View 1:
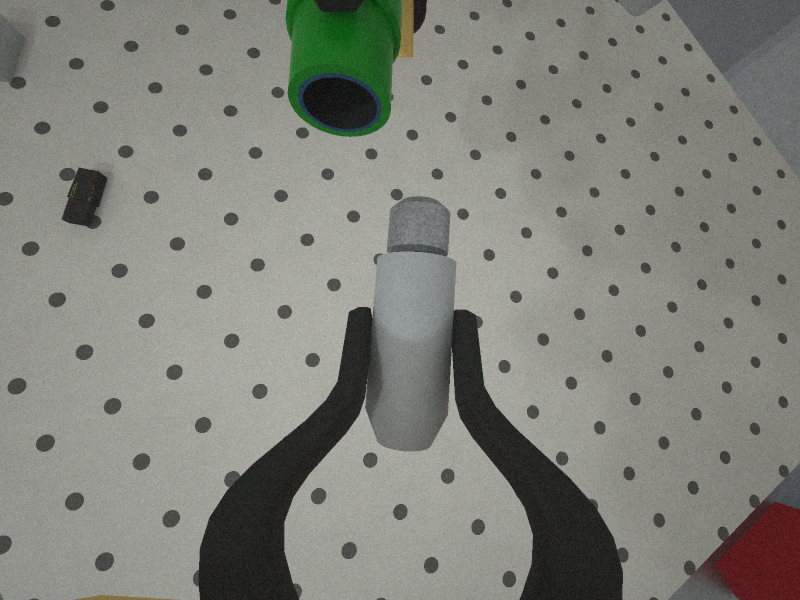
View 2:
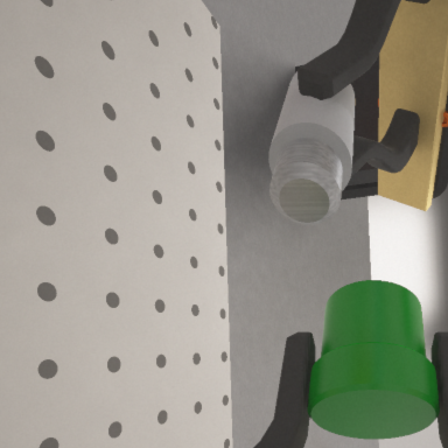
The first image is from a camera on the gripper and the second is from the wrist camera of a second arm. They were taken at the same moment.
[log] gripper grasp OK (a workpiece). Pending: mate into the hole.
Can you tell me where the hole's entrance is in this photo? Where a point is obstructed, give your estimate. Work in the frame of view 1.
(340, 105)
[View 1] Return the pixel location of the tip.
(420, 205)
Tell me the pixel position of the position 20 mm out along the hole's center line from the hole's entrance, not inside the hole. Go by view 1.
(335, 198)
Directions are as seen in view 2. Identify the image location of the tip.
(304, 201)
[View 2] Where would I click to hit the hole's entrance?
(373, 312)
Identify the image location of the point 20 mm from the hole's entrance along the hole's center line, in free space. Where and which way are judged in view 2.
(373, 249)
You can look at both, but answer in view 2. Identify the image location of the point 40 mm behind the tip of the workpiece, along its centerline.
(319, 114)
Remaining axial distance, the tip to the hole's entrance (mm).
15.1 mm
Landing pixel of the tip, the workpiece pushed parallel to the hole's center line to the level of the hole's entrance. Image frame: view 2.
(295, 253)
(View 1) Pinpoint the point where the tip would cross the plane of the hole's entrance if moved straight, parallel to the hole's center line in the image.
(422, 146)
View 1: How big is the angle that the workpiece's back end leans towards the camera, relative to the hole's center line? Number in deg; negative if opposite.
-1
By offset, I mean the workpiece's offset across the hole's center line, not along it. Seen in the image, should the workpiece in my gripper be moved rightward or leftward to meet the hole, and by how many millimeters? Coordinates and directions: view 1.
Leftward, 18.7 mm
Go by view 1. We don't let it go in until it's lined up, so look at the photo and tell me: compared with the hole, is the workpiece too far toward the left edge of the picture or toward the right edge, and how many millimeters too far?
Toward the right edge, 18.7 mm
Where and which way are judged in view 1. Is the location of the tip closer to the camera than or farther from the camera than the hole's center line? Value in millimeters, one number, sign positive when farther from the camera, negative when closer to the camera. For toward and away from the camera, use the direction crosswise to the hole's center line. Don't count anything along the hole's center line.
+12.1
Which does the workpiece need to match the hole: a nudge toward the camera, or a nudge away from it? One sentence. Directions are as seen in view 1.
It needs a nudge toward the camera.
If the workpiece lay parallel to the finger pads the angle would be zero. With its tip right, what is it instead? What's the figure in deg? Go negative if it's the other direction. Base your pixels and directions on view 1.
+3
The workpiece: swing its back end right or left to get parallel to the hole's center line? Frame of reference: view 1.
Right
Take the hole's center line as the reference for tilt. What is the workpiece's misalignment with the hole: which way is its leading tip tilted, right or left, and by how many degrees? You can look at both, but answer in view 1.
Right, 2 degrees
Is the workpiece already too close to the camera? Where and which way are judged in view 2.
Yes
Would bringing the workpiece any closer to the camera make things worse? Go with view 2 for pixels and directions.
Yes
